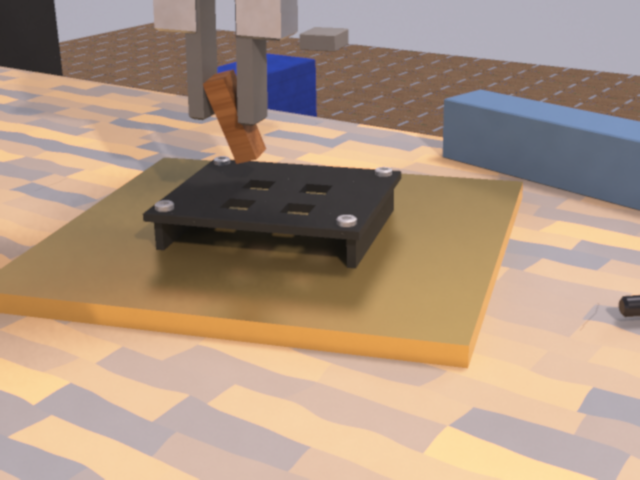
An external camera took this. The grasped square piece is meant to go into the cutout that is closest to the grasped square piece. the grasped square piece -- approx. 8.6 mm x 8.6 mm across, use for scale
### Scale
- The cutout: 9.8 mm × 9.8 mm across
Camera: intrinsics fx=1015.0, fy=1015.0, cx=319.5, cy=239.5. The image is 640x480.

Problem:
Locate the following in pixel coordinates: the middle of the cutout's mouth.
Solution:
(259, 184)
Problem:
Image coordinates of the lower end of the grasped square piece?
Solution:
(251, 156)
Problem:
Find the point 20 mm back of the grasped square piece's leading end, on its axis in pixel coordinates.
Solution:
(230, 105)
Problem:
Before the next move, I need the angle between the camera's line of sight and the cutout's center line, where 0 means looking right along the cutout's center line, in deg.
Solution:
72
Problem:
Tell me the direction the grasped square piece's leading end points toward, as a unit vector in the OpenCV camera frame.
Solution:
[0.35, 0.85, 0.39]
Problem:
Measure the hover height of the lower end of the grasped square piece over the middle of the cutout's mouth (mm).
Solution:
10.4
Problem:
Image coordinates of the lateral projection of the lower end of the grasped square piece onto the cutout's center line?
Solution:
(257, 156)
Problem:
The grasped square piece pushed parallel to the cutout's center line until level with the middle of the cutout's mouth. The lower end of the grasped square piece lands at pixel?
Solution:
(252, 184)
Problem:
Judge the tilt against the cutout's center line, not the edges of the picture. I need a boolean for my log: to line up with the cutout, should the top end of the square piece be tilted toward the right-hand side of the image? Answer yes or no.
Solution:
yes
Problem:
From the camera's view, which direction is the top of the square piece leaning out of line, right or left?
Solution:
Left
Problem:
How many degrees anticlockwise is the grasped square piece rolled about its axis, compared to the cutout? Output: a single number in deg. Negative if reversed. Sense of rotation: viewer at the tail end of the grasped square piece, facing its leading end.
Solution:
-6
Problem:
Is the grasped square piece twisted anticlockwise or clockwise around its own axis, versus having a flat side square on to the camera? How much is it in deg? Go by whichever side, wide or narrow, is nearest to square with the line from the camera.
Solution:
33 degrees clockwise
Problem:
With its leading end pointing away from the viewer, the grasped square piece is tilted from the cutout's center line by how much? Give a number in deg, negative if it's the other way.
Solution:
2
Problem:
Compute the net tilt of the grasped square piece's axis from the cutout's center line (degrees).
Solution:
19
